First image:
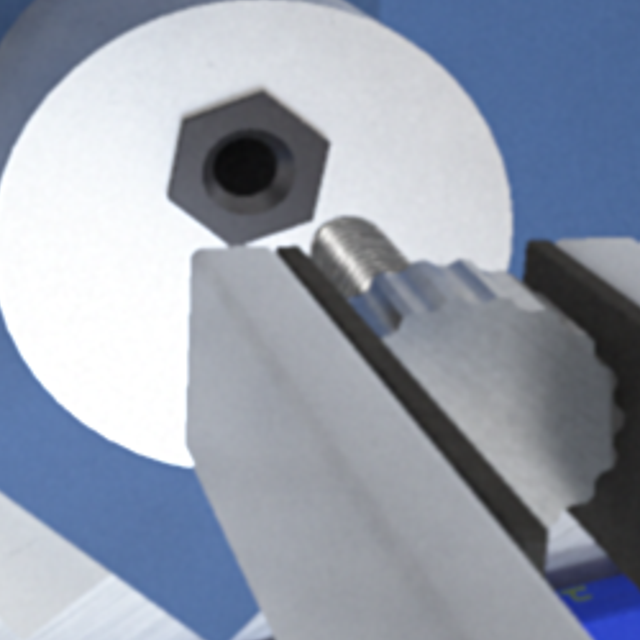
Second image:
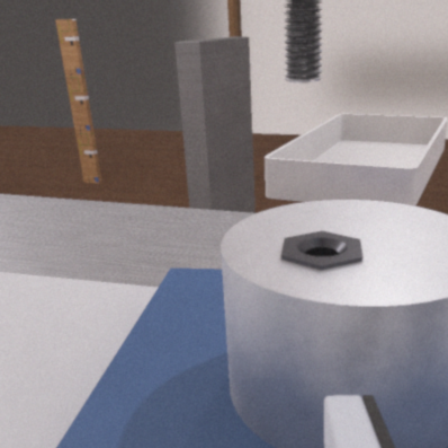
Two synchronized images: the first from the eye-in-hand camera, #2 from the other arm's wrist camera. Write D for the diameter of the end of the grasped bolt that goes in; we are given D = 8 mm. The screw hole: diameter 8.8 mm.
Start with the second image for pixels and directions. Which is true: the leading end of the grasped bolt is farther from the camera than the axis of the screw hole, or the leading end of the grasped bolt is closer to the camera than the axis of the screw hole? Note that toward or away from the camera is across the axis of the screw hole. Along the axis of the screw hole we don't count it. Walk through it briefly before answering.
The second image: tip at [303, 79], screw hole at [321, 246]
The first image: tip at [347, 250], screw hole at [248, 172]
Let g be the gap along the axis, d the offset away from the second image's camera, and s the offset to the right in the second image
s ≈ -4.8 mm
In the second image it looks 34.7 mm out along the axis: 0.92 g + 0.39 d + 0.01 s = 34.7
In the first image it looks 11.4 mm out along the axis: 0.44 g + 0.86 d + 0.24 s = 11.4
Solving: g = 40.3 mm, d = -6.0 mm
Final answer: Closer

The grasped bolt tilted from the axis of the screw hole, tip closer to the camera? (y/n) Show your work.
If it were straight, the grasped bolt would be seen about 85° from end-on
It's seen about 80° from end-on
Its tail end leans 85 - 80 = 5° closer to the camera, so its tip points farther from the camera
Final answer: No

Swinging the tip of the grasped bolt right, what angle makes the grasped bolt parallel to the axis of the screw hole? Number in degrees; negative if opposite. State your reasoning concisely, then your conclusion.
Tip at [303, 79]
10 mm back along its center line: [303, 26]
If it were straight, that would be at [303, 26]
The difference has a component of 0.2 px left
At about 5.03 px/mm, that's 0.2 / 5.03 = 0.0 mm
Its tail end leans asin(0.0 / 10) = 0° that way
Final answer: 0

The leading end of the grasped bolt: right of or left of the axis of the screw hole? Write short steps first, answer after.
Tip at [303, 79], screw hole at [321, 246]
Gap along the axis ≈ 40.1 mm
Pushed straight in, it lands at [302, 256]
Its miss has a component of 19.7 px left
Scale that way ≈ 4.09 px/mm
Offset = 19.7 / 4.09 = 4.8 mm
Final answer: Left
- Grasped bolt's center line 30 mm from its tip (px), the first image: [466, 402]
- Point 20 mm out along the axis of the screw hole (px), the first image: [296, 234]
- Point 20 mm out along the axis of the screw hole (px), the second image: [323, 167]
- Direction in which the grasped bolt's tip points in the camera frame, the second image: [0.04, 0.86, 0.51]
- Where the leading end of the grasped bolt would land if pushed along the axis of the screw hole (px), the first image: [238, 120]
